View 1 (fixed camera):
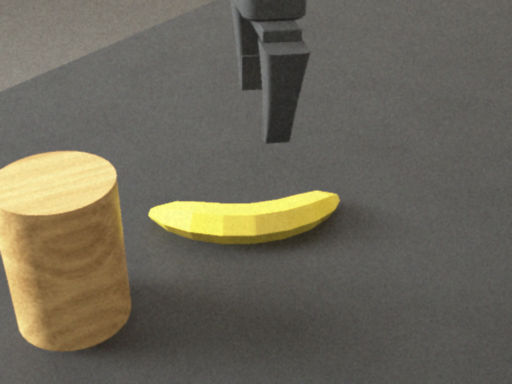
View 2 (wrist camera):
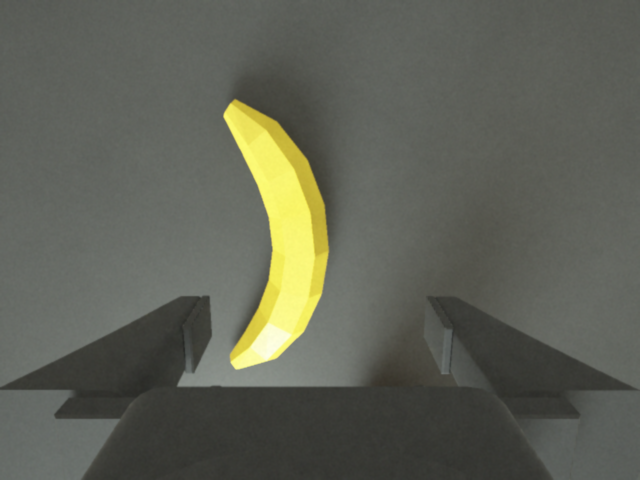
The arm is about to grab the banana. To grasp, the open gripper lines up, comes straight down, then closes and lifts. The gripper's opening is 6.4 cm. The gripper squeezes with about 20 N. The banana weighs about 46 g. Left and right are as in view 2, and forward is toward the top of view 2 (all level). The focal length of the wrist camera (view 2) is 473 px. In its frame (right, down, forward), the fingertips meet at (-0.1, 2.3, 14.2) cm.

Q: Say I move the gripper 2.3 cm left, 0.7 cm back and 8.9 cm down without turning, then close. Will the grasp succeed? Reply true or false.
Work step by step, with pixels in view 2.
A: Open fingertips: (204, 253) and (336, 254)
Their height above the table: 0.6 cm
Way in: clear.
The fingers overlap it by 1.6 cm from their tips.
Width at the pads: 2.7 cm
Once gripped, the pads press on it about 5° from head-on.
Weight: about 46 g
Center of mass: (284, 248), 0.8 cm horizontally from the middle of where it's gripped
The pads can hold that.
Answer: true

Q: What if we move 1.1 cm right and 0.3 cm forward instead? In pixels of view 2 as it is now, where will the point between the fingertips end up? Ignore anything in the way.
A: (353, 306)

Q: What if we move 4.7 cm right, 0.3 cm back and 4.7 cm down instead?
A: (437, 274)

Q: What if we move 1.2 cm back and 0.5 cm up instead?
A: (318, 360)

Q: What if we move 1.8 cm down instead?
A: (318, 294)
